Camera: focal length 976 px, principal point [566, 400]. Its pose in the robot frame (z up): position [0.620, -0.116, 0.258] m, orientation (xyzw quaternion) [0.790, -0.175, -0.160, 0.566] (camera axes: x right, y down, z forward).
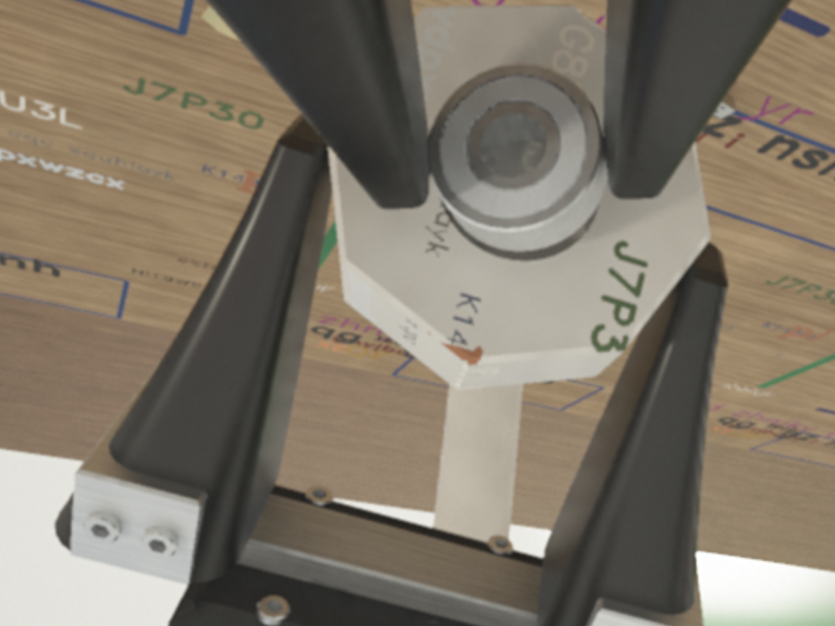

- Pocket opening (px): [520, 181]
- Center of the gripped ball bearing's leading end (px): [524, 170]
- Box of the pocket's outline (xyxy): [437, 103, 600, 260]
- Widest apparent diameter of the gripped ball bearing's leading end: 168 px
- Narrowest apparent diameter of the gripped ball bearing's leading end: 155 px
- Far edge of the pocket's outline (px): [546, 110]
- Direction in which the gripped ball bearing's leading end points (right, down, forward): [0.14, 0.16, 0.98]
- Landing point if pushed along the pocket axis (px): [520, 181]
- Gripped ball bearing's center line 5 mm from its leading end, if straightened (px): [531, 152]
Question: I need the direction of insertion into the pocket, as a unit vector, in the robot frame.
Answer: [-0.62, -0.77, -0.12]
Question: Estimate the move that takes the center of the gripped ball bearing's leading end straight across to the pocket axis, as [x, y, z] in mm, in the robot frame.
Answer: [0.0, 0.0, 0.0]
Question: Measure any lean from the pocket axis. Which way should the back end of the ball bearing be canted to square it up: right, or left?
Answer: It should be canted right.
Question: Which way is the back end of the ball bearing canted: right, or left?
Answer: It's canted left.
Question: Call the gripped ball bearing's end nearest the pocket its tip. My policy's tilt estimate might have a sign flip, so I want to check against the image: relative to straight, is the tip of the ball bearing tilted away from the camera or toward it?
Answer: The tip is tilted away from the camera.
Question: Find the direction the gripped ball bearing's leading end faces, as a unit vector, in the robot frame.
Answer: [-0.33, -0.93, -0.16]
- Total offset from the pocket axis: 0.0 mm
